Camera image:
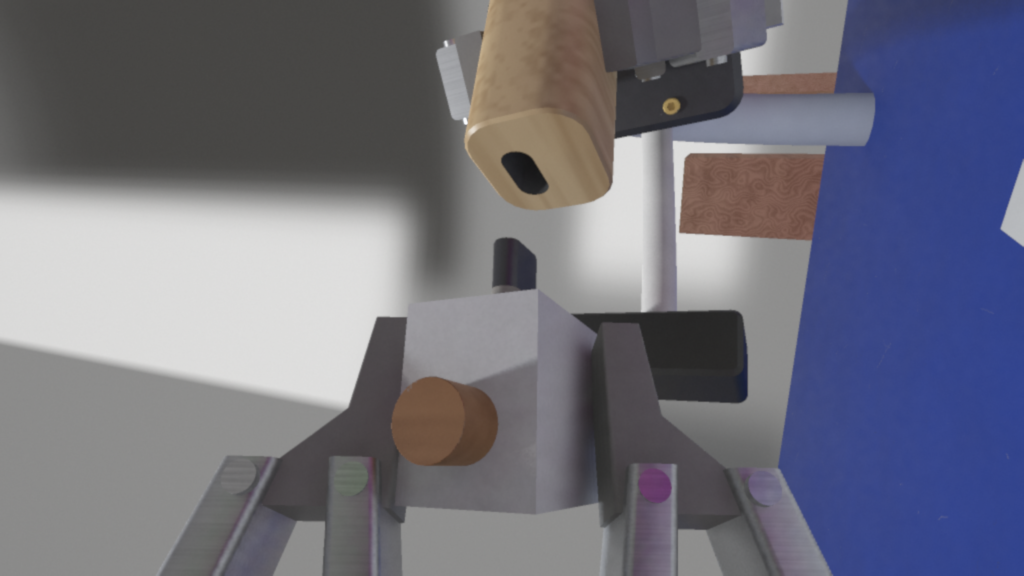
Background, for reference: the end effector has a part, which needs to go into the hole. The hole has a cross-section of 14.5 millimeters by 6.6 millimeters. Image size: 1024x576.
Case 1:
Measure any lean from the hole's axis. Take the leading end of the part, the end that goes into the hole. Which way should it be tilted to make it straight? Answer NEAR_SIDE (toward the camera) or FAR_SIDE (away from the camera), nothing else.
FAR_SIDE

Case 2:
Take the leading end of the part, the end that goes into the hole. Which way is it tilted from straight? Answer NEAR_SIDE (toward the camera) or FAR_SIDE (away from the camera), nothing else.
NEAR_SIDE

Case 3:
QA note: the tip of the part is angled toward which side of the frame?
Left

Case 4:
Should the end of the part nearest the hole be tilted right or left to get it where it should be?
right

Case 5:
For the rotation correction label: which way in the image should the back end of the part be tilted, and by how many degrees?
Left, 5.0°

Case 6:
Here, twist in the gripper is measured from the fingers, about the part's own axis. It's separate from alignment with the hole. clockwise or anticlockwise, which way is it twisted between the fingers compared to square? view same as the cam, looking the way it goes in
anticlockwise
